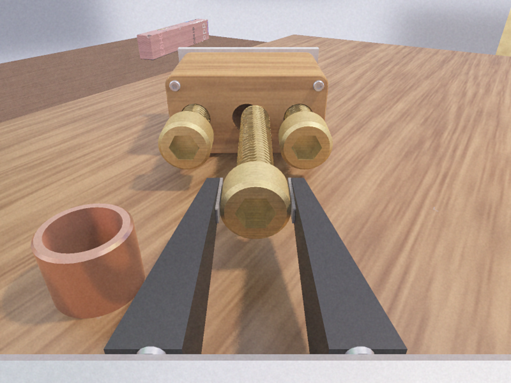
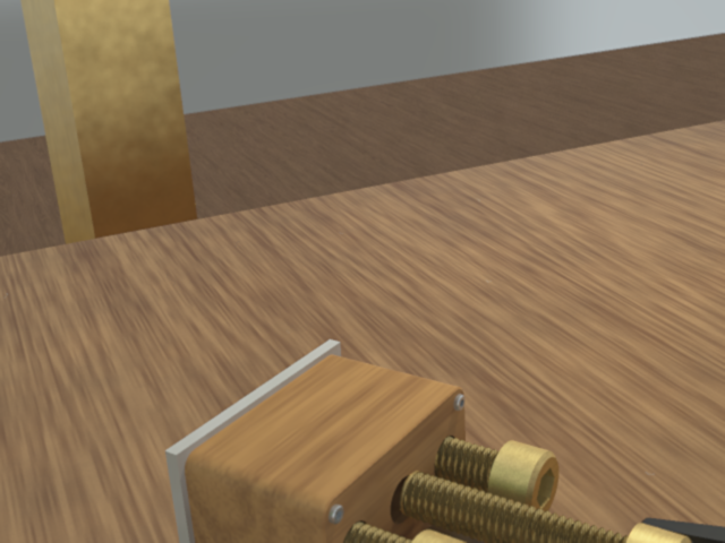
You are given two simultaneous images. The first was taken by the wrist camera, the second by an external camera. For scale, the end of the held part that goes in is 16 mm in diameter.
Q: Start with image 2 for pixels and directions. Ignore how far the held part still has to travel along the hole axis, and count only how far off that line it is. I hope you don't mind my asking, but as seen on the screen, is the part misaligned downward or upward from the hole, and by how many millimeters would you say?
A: Upward, 2.8 mm

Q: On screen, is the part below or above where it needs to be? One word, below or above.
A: above

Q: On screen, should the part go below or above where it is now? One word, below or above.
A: below

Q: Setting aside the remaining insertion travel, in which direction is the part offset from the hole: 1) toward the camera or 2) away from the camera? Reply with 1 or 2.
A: 2

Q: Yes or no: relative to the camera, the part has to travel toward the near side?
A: Yes
